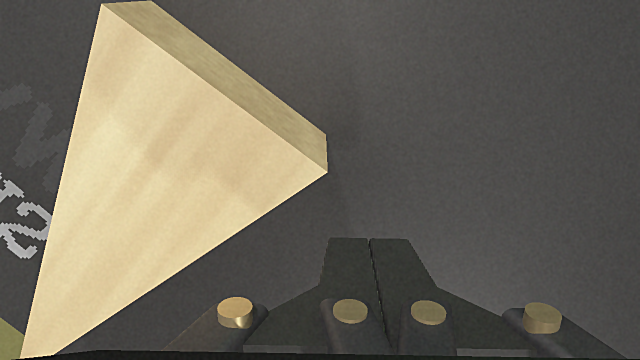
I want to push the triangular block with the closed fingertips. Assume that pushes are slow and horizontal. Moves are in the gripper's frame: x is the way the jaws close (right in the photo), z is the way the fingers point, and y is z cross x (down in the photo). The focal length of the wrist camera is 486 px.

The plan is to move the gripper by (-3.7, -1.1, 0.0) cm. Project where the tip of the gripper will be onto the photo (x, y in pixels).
(163, 208)

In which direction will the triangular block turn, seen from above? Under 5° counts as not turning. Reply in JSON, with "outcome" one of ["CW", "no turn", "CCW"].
{"outcome": "no turn"}
